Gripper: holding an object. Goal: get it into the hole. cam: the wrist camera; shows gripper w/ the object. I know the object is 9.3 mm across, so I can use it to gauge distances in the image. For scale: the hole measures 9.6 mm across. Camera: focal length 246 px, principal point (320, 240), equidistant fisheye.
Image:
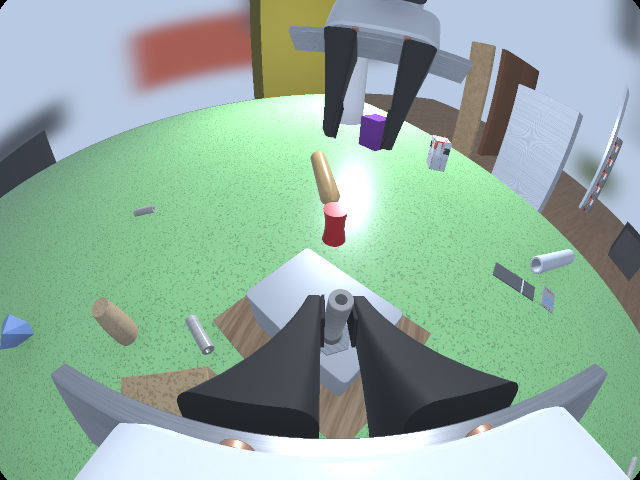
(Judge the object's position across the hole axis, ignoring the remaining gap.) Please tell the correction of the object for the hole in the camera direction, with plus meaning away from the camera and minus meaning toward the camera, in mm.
+1 mm
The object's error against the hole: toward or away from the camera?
Toward
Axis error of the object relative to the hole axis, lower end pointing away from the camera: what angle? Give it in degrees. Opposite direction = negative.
2
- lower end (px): (331, 330)
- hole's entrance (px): (331, 335)
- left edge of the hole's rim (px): (321, 333)
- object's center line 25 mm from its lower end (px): (339, 304)
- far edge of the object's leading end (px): (332, 321)
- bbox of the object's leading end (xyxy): [321, 321, 341, 340]
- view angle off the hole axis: 25°
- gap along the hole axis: 6 mm
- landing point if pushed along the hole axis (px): (330, 336)
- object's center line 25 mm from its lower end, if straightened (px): (335, 302)
